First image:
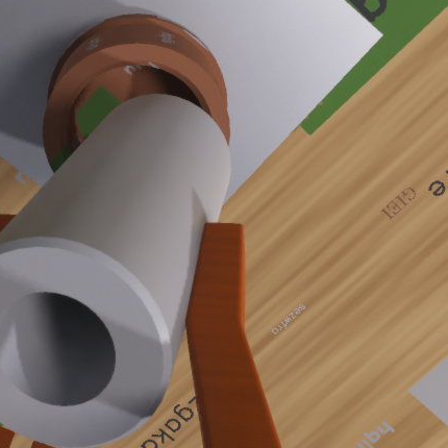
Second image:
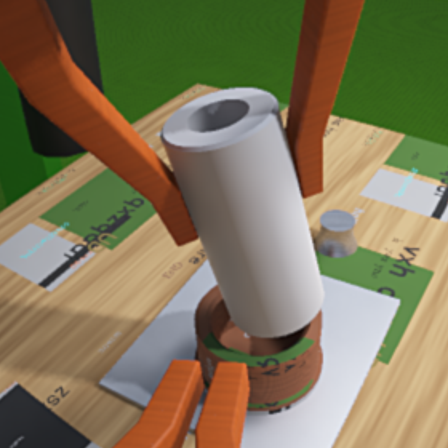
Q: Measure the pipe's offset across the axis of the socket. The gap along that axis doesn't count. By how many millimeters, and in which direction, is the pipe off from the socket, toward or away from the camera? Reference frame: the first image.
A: 3.9 mm away from the camera
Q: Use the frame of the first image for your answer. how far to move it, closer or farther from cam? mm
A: closer, 3.9 mm
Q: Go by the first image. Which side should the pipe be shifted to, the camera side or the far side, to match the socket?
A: The camera side, 3.9 mm.
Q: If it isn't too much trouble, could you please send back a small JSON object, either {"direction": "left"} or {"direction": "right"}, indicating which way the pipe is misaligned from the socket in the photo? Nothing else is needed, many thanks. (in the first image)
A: {"direction": "right"}
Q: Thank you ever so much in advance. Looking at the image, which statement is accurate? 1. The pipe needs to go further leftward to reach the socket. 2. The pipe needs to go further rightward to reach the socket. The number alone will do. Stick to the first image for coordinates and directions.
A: 1
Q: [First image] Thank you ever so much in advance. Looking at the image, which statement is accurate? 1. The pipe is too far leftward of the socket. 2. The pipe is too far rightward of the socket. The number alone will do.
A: 2
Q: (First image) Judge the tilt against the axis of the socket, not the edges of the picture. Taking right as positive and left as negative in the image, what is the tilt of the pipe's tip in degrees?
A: 13.0°
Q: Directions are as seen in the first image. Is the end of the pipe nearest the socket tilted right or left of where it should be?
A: right
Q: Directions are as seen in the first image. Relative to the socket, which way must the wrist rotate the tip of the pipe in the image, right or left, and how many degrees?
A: Left, 13.0 degrees
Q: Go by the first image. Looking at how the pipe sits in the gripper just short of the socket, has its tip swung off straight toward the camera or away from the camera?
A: Its tip has swung 2.1° away from the camera.
